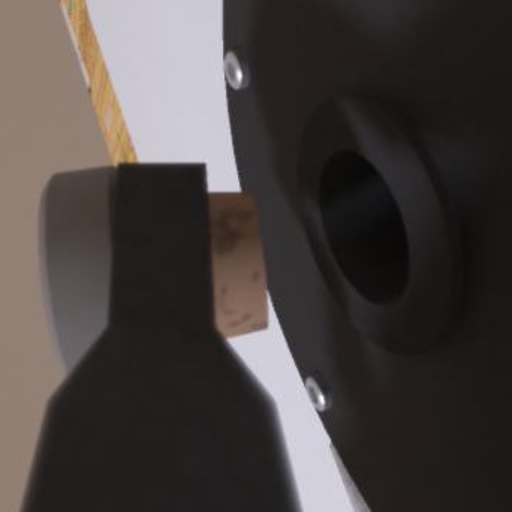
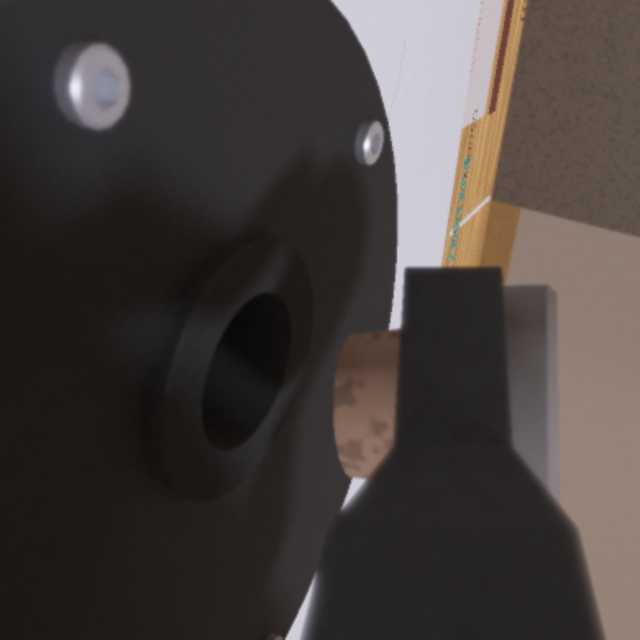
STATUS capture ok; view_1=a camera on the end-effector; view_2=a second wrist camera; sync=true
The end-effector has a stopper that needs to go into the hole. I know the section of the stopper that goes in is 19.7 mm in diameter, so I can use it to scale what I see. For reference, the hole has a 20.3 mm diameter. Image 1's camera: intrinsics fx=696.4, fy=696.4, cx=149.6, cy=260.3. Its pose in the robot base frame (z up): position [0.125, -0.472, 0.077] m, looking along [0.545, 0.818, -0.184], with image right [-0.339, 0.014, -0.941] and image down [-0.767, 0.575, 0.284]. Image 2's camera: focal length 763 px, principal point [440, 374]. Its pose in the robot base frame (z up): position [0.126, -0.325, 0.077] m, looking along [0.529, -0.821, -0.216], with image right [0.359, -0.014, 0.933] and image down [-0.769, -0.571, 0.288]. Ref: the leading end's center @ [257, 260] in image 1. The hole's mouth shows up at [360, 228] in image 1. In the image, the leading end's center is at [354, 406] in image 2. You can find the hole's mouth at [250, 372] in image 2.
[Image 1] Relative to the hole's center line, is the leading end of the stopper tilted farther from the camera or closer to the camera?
closer
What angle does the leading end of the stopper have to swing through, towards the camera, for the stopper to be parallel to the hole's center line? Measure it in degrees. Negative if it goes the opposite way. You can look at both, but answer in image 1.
-15
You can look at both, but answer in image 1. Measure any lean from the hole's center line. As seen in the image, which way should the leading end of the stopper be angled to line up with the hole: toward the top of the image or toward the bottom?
top
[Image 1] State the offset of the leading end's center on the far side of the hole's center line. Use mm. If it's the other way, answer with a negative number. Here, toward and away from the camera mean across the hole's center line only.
0
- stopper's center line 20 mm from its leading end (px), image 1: [96, 280]
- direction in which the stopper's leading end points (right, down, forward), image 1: [0.99, -0.12, -0.08]
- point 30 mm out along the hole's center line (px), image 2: [480, 447]
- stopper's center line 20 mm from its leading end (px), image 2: [523, 405]
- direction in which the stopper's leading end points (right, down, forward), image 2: [-0.99, 0.01, 0.16]
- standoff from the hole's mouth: 14 mm
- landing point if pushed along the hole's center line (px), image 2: [250, 372]
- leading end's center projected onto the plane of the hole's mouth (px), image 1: [360, 228]
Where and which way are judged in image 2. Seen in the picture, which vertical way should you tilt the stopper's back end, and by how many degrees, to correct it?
Down, 18°
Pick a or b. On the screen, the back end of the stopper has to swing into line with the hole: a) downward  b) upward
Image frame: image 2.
a
